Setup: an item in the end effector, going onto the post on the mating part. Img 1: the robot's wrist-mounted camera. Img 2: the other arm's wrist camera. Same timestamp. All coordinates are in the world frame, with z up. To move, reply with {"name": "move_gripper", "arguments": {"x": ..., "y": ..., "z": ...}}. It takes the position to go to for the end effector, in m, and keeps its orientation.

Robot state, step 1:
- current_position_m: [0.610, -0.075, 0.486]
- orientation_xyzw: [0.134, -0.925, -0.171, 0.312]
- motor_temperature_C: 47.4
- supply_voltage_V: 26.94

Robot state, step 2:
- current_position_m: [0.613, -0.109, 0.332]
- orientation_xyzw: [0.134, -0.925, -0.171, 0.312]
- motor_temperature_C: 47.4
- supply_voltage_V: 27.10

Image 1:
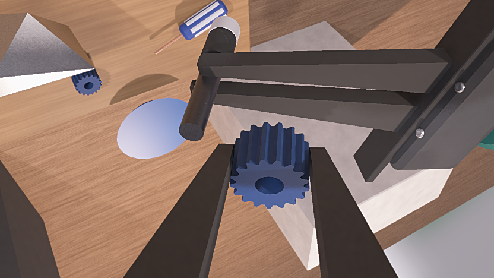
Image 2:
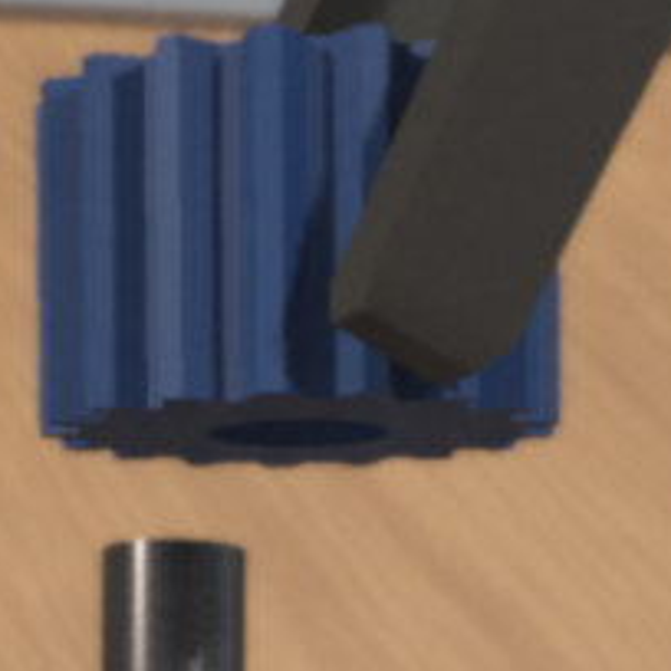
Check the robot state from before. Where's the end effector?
[0.613, -0.109, 0.332]
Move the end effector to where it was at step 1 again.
{"name": "move_gripper", "arguments": {"x": 0.610, "y": -0.075, "z": 0.486}}
